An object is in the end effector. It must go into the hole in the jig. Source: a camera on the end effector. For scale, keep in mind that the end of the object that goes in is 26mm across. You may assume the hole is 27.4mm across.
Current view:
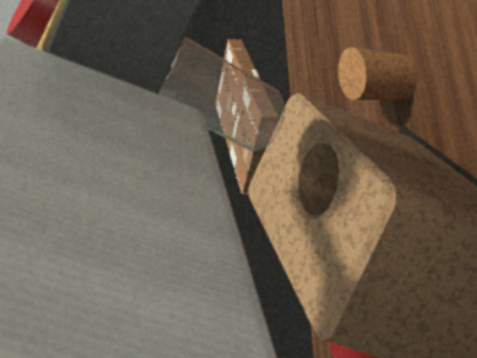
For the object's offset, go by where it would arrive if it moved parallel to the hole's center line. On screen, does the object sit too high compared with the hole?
Yes
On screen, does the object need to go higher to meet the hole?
No
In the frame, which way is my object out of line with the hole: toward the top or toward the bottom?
top
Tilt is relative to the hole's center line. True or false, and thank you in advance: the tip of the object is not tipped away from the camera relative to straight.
False
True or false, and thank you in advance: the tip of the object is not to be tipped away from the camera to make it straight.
True
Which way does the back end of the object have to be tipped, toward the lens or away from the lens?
Away from the lens
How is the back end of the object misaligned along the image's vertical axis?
Tilted up
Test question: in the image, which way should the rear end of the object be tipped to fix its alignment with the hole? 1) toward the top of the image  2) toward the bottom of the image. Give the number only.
2
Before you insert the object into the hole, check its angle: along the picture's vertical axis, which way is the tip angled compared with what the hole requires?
Down
